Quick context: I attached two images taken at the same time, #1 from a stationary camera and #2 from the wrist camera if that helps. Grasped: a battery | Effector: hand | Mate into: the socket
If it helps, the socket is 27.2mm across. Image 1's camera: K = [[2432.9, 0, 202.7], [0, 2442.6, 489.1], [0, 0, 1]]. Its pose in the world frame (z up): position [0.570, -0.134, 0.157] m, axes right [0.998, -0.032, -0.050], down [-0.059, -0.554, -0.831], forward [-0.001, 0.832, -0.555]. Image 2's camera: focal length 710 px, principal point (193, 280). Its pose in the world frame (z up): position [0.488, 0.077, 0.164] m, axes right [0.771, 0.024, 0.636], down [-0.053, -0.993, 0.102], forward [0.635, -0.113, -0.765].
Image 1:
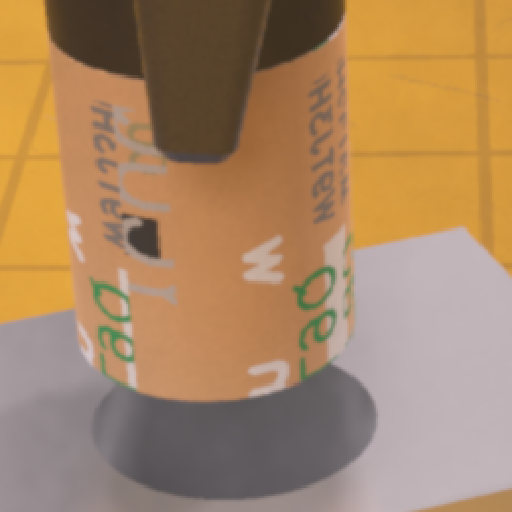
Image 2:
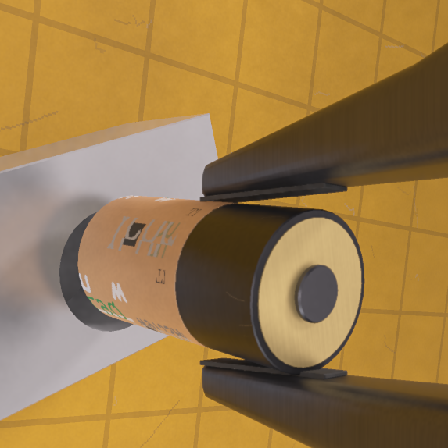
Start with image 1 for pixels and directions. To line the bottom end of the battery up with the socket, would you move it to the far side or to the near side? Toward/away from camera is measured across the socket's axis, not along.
near side
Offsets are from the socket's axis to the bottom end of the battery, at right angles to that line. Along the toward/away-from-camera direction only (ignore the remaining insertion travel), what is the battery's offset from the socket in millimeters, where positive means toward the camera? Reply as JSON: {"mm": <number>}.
{"mm": -3.3}
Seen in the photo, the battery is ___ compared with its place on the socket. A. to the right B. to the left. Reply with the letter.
B
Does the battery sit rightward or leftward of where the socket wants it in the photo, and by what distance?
Leftward, 1.2 mm
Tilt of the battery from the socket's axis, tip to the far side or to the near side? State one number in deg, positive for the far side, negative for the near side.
2
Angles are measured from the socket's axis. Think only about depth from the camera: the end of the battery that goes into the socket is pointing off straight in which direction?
Away from the camera
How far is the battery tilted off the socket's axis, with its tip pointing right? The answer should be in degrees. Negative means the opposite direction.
1
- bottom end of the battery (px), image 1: (216, 327)
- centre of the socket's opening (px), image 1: (234, 419)
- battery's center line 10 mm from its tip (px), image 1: (210, 234)
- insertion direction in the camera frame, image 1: [0.05, 0.83, 0.55]
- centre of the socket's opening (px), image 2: (114, 270)
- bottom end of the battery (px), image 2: (131, 258)
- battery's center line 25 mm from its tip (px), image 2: (209, 273)
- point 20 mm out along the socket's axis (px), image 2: (170, 279)
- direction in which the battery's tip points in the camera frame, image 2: [-0.63, -0.13, 0.77]
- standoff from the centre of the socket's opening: 8.2 mm
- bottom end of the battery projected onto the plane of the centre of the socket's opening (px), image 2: (110, 255)
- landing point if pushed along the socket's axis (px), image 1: (220, 401)
